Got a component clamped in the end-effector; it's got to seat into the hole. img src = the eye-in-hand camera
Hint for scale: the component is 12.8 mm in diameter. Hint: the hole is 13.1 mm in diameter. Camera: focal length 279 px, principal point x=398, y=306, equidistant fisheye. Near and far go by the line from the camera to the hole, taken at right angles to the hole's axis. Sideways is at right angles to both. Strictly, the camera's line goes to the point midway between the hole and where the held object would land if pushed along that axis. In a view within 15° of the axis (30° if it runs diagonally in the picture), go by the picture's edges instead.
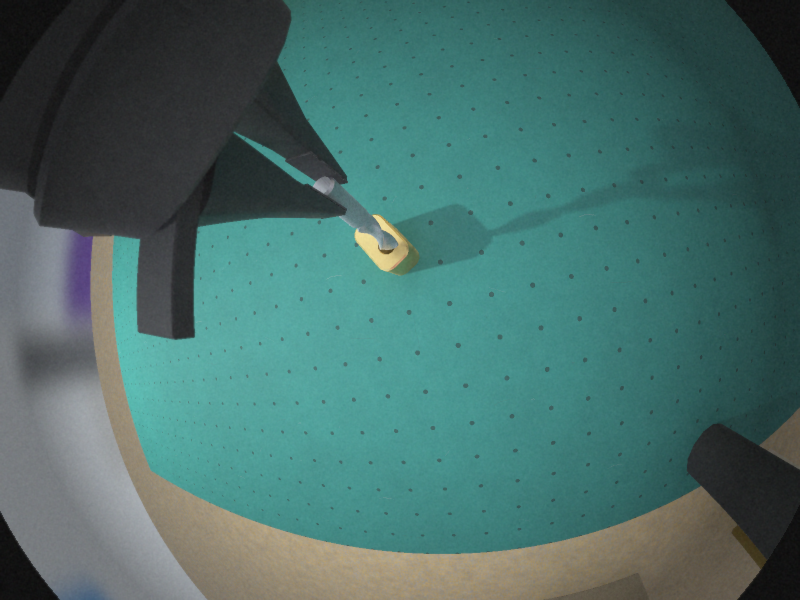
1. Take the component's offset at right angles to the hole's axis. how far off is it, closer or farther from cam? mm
closer, 6 mm

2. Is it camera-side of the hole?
Yes.

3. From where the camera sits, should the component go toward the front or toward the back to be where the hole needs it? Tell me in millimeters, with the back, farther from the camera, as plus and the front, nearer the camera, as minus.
+6 mm

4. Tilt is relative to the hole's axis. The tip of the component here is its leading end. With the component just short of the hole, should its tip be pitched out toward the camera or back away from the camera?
Back away from the camera

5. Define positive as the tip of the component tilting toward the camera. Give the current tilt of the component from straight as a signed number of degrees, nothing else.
8

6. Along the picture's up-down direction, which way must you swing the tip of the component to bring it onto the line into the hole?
Upward

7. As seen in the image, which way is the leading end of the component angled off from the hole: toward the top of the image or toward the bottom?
bottom

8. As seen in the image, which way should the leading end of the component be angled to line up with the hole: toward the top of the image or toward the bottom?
top
